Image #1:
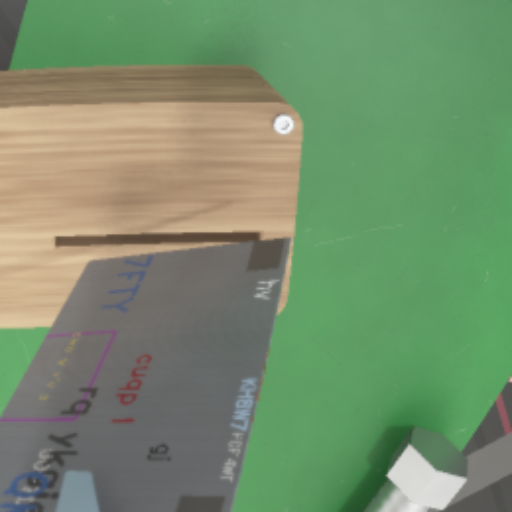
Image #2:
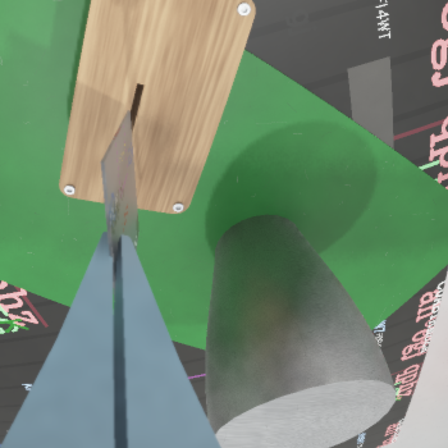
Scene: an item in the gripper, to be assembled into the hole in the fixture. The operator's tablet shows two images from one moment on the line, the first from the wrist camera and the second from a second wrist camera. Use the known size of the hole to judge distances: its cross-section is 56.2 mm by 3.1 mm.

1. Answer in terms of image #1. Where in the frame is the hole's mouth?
[158, 239]
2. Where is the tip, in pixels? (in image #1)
[185, 250]
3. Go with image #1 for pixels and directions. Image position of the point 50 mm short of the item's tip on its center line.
[129, 388]
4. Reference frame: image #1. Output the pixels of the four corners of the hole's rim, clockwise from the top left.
[54, 237], [260, 232], [260, 242], [55, 247]
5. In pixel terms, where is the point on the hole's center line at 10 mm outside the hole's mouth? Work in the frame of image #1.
[161, 255]
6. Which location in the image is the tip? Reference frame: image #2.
[133, 172]
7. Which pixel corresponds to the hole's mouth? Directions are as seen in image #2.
[126, 140]
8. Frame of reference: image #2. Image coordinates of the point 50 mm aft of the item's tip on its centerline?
[123, 214]
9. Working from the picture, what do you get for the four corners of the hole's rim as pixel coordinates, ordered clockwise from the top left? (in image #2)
[137, 84], [144, 85], [118, 189], [111, 188]
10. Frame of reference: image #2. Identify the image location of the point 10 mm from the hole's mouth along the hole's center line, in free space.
[127, 153]
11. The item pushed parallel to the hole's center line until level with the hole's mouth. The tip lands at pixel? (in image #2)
[133, 152]
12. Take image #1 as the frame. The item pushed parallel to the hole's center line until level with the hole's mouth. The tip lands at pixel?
[179, 225]
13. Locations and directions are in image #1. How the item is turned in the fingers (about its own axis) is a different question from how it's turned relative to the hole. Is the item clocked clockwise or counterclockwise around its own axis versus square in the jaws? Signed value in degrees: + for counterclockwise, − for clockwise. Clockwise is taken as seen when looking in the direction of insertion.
+19.3
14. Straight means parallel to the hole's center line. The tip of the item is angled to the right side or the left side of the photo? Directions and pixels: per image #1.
It is angled to the right side.
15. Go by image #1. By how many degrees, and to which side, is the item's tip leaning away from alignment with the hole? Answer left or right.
20.1 degrees, right
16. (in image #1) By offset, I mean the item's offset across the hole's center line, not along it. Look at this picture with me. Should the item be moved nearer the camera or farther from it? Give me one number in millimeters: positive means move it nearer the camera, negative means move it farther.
-2.9 mm
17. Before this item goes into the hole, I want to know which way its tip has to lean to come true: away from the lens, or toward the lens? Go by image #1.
Away from the lens
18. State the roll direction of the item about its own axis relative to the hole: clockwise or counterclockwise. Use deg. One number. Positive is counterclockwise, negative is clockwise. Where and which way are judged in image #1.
+17.1
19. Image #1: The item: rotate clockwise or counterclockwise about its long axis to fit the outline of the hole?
Clockwise
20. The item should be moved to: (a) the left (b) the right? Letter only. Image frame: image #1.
a
